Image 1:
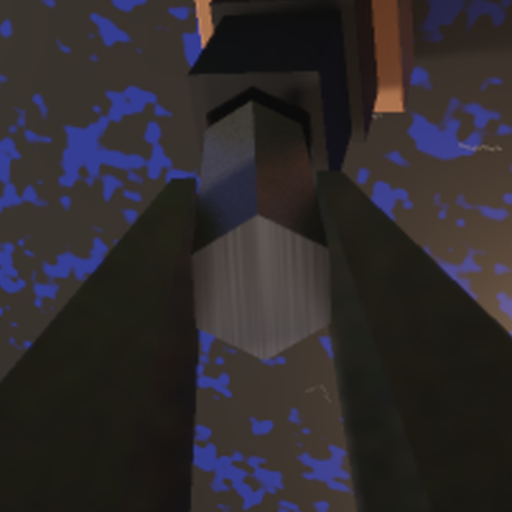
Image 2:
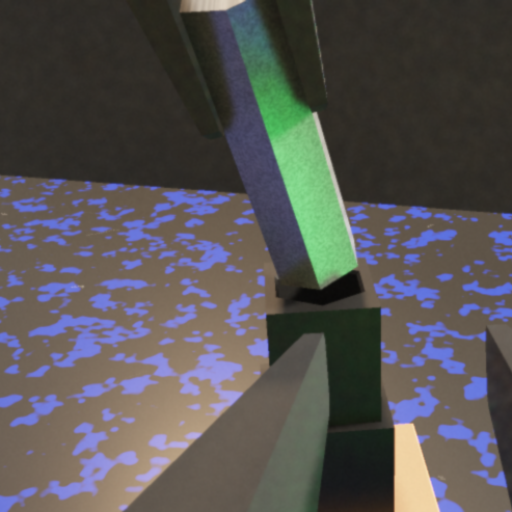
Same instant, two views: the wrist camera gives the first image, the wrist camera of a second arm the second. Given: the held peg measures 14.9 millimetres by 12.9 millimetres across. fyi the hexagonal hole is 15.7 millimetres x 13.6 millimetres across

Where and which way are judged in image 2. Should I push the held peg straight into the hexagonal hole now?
No. Swing the held peg's tail end 13° right and 13° to the far side, pivoting on its leading end. Twist it 3° counterclockwise, as seen from its tail end. Then slide it straight in.
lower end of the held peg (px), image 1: (254, 153)
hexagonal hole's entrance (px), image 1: (260, 139)
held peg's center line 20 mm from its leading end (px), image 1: (257, 200)
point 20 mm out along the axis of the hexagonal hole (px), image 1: (228, 216)
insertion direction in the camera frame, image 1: [0.26, -0.47, 0.84]
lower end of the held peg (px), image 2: (318, 261)
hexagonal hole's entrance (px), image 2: (318, 283)
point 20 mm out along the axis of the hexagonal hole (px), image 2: (314, 168)
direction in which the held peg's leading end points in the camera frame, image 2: [0.23, 0.75, 0.62]
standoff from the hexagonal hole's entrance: 4.0 mm
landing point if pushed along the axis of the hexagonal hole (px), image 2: (318, 283)
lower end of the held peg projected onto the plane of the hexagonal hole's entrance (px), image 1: (260, 139)
